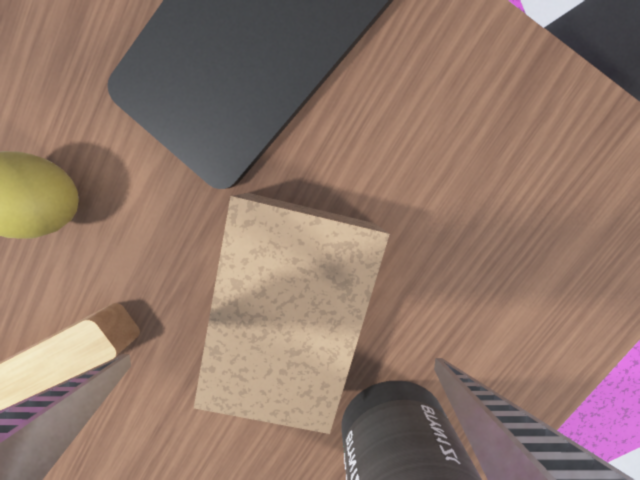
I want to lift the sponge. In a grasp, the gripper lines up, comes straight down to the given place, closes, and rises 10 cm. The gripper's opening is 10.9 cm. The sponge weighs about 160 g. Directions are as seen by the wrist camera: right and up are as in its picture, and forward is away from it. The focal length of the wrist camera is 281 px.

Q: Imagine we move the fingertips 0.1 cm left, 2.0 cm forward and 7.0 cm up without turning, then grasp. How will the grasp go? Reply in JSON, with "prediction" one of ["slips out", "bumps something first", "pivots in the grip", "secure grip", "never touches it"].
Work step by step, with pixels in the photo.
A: Open fingertips: [158, 176] and [412, 182]
Their height above the table: 1.9 cm
Way in: clear.
Between the pads: nothing. They close 0.5 cm to the side of it.
Answer: {"prediction": "never touches it"}

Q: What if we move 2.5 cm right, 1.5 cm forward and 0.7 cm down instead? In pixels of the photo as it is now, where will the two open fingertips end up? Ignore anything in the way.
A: [216, 361] and [480, 364]

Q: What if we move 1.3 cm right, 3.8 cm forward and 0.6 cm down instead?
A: [209, 339] and [430, 342]

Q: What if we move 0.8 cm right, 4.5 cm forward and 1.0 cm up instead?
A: [205, 303] and [415, 306]

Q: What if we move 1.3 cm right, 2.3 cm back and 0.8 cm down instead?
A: [120, 423] and [512, 426]

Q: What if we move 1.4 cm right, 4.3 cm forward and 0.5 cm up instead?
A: [215, 313] and [428, 317]
